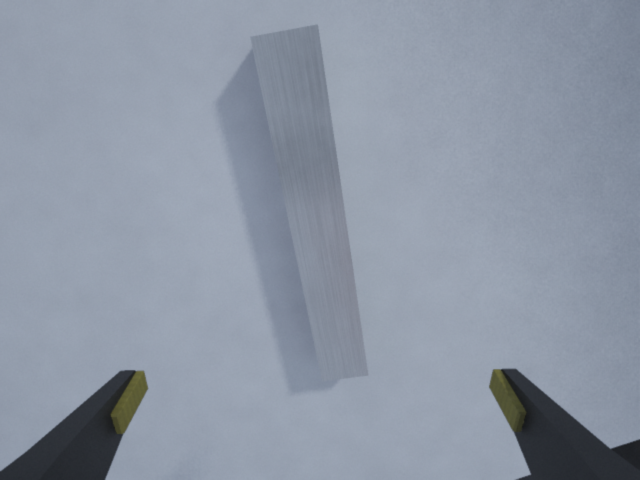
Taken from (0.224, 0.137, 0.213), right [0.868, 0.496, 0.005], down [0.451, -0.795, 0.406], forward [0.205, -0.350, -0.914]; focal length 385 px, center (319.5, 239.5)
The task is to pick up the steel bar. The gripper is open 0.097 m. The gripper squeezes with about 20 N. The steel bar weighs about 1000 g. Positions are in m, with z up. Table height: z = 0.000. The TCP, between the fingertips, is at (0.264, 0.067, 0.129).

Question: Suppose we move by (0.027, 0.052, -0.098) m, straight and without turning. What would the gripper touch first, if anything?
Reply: Nothing

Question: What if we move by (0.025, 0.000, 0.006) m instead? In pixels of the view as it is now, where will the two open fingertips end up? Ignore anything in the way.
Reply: (224, 429) and (568, 427)

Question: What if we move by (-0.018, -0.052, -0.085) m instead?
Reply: (145, 312) and (332, 311)

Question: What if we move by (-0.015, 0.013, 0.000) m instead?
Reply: (109, 324) and (478, 322)

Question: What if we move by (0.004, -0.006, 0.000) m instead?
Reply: (153, 397) and (487, 395)
